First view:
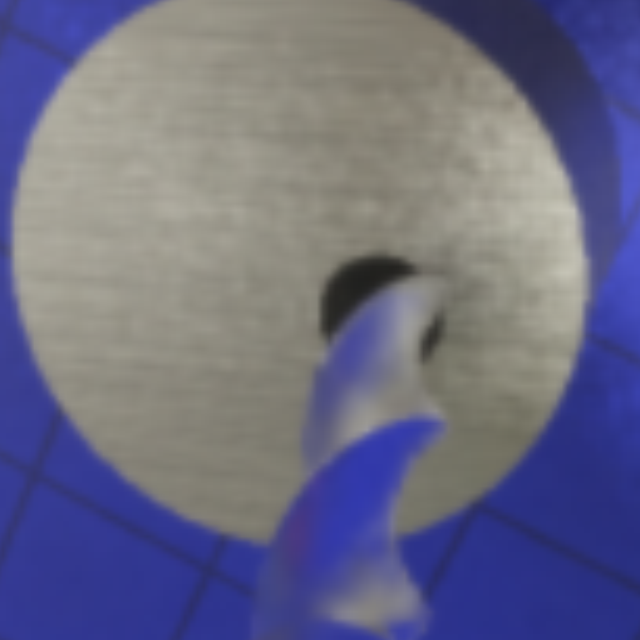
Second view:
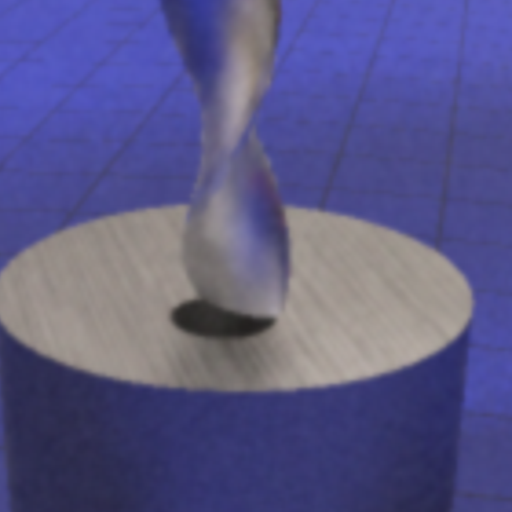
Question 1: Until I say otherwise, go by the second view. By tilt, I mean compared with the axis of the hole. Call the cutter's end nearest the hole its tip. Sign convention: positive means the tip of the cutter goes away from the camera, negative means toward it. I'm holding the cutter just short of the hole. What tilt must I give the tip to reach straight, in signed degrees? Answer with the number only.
-9
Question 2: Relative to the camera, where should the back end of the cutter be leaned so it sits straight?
Away from the camera
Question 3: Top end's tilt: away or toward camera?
toward
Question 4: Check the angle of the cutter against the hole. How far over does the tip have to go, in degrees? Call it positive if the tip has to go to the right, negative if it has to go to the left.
-3°
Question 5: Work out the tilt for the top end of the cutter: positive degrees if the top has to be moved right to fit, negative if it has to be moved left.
+3°
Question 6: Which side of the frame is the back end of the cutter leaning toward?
Left
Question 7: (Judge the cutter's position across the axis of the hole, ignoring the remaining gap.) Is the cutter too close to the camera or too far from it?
Too close
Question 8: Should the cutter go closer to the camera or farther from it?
Farther
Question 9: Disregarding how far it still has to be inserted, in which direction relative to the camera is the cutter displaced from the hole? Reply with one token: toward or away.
toward
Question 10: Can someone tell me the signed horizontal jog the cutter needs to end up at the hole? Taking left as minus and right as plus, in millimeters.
-1.8 mm
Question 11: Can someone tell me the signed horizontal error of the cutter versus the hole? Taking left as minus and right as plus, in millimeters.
+1.8 mm
